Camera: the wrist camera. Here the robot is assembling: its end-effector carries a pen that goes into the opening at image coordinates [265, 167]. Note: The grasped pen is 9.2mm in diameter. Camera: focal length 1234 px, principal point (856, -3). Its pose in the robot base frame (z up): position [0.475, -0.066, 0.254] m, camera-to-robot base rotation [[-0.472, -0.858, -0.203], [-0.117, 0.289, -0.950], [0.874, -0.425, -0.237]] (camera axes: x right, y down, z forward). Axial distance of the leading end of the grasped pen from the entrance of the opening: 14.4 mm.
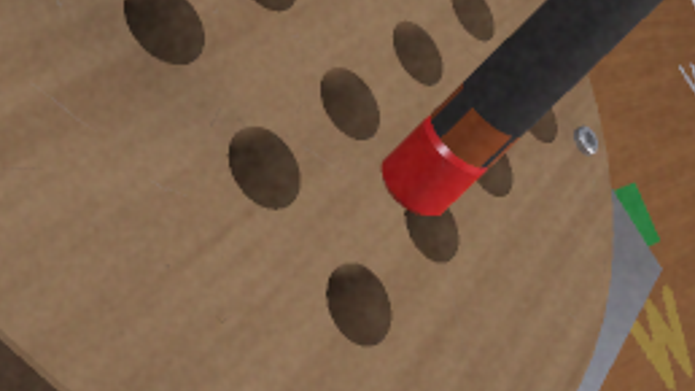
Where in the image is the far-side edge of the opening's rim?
(293, 154)
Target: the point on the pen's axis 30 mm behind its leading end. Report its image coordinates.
(586, 17)
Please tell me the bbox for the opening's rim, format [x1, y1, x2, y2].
[228, 126, 300, 209]
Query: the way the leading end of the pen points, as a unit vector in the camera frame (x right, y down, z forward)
[-0.72, 0.68, 0.12]
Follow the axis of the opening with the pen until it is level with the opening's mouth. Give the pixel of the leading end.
(313, 238)
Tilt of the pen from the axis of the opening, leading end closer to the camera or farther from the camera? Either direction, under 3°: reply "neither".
closer
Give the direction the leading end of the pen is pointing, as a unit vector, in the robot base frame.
[-0.27, 0.17, -0.95]
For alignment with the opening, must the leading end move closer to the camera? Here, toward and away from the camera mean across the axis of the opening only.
yes
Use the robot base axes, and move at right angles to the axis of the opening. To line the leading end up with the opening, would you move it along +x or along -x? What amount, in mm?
+x, 10.2 mm
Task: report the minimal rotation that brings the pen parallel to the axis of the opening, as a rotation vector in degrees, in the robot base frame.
[-10, -16, 0]
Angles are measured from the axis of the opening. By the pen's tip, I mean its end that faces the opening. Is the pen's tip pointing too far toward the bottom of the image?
Yes
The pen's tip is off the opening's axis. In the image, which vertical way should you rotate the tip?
Up
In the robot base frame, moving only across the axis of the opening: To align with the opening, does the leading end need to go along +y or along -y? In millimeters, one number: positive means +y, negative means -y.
0.0
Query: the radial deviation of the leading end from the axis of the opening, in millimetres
10.2 mm
